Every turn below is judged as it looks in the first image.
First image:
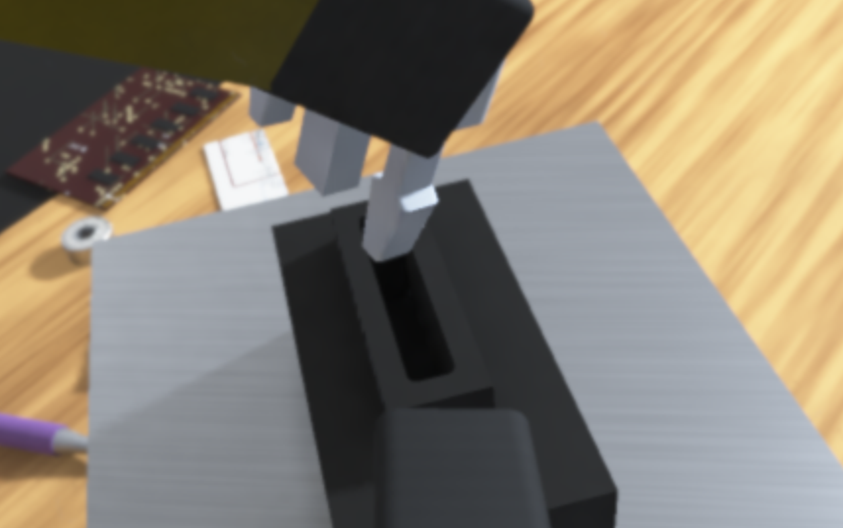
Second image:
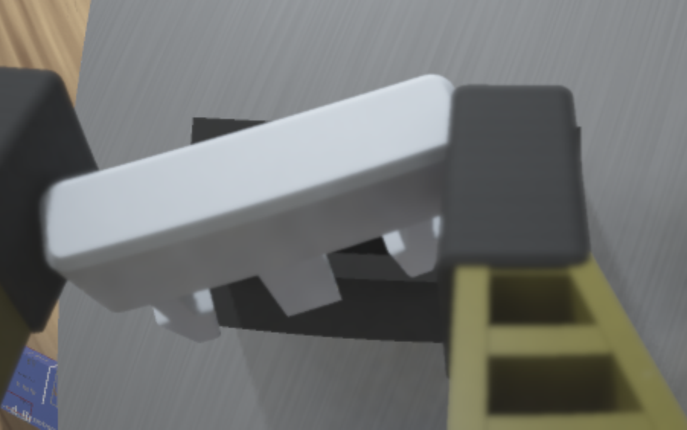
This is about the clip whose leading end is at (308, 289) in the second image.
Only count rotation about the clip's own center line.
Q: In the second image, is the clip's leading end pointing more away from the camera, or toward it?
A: away

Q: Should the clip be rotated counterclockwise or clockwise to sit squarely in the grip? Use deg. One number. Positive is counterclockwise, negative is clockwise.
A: -23.7
